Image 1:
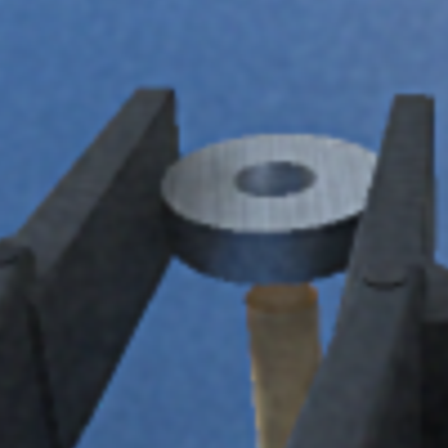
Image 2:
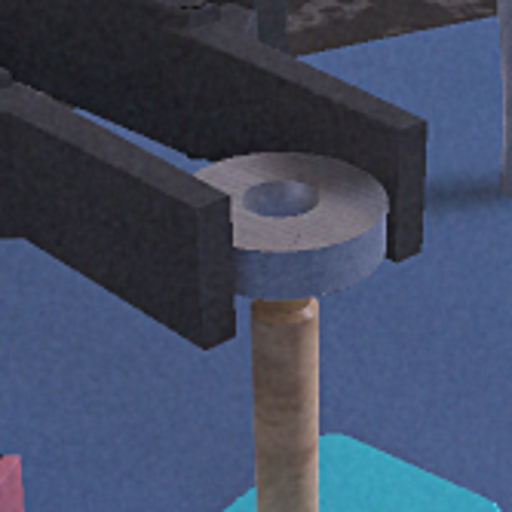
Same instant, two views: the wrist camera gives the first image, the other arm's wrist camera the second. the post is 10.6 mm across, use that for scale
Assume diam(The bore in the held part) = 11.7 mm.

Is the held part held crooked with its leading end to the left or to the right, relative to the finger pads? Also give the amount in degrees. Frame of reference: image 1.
0°
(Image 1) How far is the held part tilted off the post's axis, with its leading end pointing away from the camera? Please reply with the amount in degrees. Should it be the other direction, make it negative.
0
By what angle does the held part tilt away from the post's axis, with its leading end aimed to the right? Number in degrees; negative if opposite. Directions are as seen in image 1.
0
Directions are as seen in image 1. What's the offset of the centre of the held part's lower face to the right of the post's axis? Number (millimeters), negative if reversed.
0.1
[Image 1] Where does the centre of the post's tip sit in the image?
(281, 288)
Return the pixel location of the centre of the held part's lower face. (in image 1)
(278, 231)
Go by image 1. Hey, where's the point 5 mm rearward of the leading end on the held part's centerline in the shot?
(276, 199)
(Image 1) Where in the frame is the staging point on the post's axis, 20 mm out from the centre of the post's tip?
(272, 162)
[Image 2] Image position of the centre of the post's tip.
(284, 299)
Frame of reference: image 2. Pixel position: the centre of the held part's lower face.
(280, 246)
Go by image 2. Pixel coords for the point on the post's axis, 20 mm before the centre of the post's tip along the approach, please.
(282, 184)
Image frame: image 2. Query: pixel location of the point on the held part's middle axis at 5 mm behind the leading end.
(280, 217)
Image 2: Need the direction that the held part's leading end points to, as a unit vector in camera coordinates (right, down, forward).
[-0.01, 0.79, 0.62]
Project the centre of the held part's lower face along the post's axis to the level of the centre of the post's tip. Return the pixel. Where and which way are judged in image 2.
(281, 299)
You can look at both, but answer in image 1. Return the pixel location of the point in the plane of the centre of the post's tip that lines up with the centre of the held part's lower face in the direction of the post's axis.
(282, 290)
